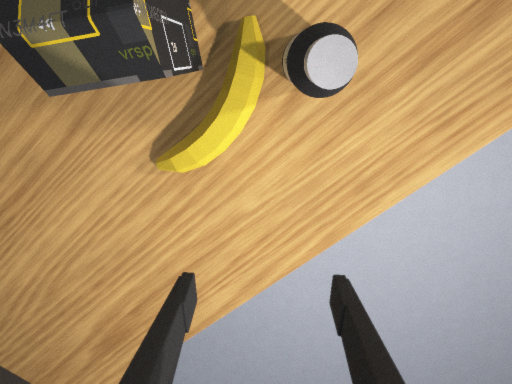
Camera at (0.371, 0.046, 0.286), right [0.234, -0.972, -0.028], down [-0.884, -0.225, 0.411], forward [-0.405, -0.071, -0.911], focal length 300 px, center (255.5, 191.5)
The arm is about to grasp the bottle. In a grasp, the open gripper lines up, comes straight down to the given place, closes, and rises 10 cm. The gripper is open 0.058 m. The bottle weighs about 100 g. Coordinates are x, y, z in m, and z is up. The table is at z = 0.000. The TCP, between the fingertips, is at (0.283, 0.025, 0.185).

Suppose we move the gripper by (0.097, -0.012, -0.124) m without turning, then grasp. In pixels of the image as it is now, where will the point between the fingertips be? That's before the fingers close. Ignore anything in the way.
(315, 55)

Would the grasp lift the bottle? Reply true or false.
true

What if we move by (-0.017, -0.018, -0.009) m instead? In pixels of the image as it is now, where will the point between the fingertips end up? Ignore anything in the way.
(290, 309)

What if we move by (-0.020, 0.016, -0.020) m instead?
(223, 283)

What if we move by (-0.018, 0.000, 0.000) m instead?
(253, 318)

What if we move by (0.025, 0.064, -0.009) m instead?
(125, 194)
